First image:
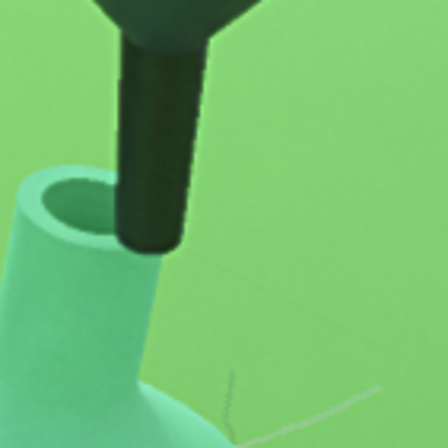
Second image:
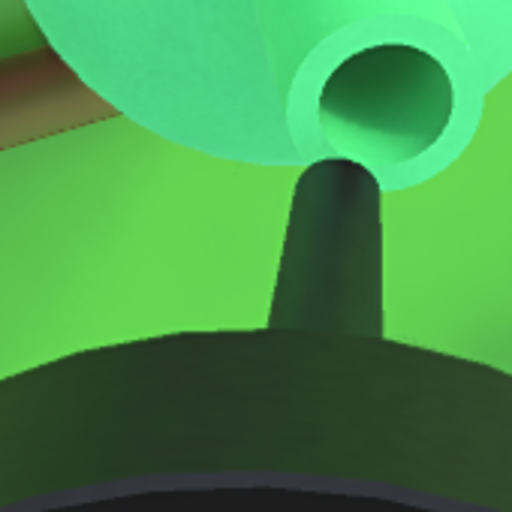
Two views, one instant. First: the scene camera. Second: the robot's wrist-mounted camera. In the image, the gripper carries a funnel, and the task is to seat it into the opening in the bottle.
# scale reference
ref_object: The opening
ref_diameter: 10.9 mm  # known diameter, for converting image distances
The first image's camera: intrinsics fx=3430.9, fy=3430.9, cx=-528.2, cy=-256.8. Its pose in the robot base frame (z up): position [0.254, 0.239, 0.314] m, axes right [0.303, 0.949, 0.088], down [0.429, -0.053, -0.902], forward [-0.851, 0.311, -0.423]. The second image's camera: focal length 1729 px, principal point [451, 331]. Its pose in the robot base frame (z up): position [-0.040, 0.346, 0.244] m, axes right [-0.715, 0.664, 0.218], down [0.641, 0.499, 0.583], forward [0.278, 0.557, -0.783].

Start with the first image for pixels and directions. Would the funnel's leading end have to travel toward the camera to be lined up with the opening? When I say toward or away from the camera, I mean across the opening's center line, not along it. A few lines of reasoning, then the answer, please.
The first image: tip at [148, 232], opening at [93, 206]
The second image: tip at [337, 196], opening at [386, 105]
Let g be the gap along the axis, d the offset away from the first image's camera, and s the offset to the right in the first image
s ≈ 5.9 mm
In the first image it looks -1.4 mm out along the axis: 0.86 g + 0.52 d = -1.4
In the second image it looks -6.3 mm across the axis (right is positive): 0.99 d - 0.14 s = -6.3
Solving: g = 1.7 mm, d = -5.5 mm
Answer: no
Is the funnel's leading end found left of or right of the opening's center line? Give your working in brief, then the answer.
Tip at [148, 232], opening at [93, 206]
Gap along the axis ≈ 1.7 mm
Pushed straight in, it lands at [145, 246]
Its miss has a component of 58.7 px right
Scale that way ≈ 9.89 px/mm
Offset = 58.7 / 9.89 = 5.9 mm
Answer: right
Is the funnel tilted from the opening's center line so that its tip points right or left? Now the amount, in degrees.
right, 5°
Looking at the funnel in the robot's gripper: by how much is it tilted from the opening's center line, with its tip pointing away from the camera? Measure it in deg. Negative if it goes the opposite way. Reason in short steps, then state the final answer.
If it were straight, the funnel would be seen about 59° from end-on
It's seen about 48° from end-on
Its rear end leans 59 - 48 = 11° toward the camera, so its tip points away from the camera
Answer: 11
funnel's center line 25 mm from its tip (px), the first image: [164, 43]
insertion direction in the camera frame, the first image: [-0.09, 0.90, 0.42]
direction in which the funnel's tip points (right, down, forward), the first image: [0.05, 0.82, 0.57]
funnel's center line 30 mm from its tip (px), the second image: [317, 418]
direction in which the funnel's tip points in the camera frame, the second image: [-0.01, -0.55, 0.83]
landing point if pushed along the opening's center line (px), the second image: [334, 185]
